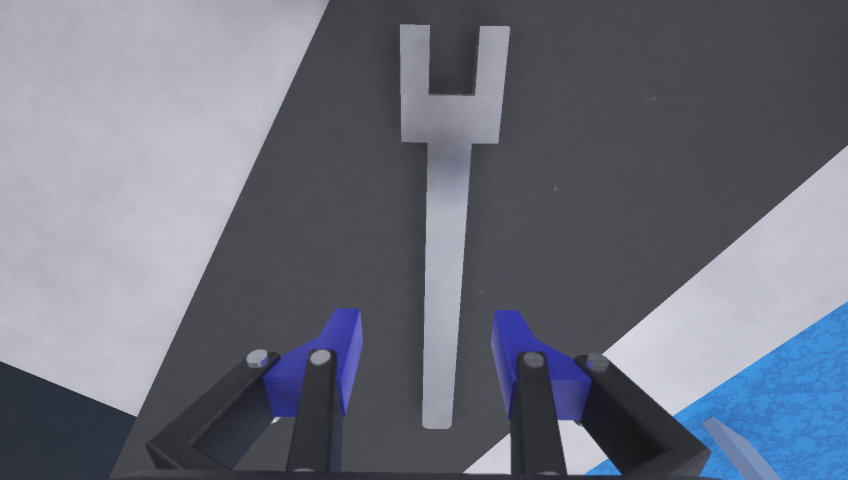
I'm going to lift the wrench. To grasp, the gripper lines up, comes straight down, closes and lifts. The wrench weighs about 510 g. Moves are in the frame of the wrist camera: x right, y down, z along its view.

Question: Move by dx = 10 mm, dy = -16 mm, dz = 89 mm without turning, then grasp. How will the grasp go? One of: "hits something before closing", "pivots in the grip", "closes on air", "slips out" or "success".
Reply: success
